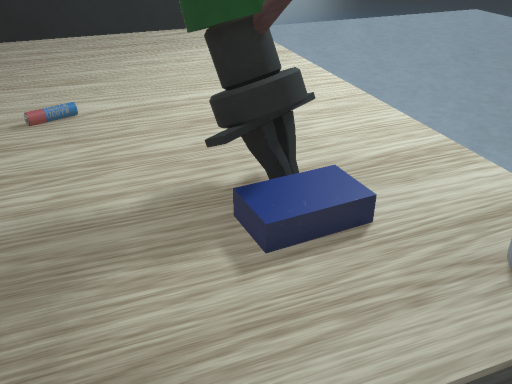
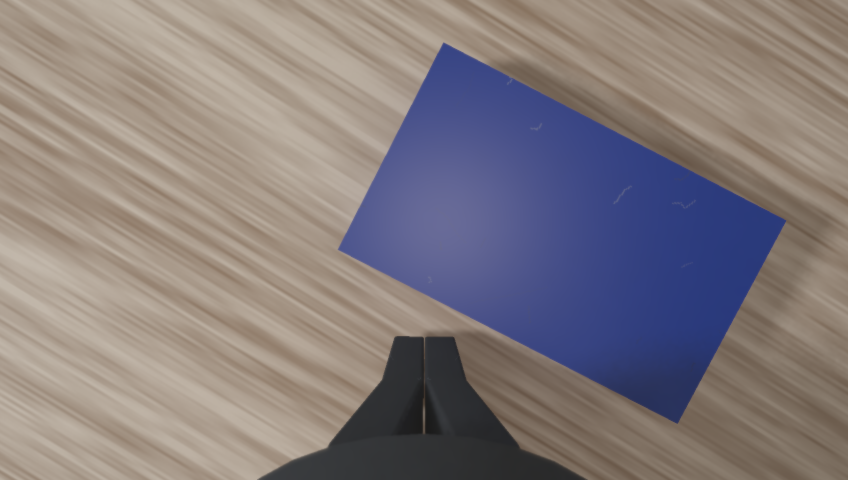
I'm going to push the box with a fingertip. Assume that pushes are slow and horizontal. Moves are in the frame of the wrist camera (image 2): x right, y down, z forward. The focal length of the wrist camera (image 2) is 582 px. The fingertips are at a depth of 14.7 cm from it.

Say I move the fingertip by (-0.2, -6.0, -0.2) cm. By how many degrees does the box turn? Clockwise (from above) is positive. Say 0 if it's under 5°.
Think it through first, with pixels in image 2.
The push goes from (424, 365) to (415, 128).
In image 2, it goes mostly up.
The center of mass is at (550, 233). Projected to the push's height, it's at (544, 233).
The push's line passes left of the center of mass.
Pushing up, left of the center of mass, turns it clockwise.
Answer: 40
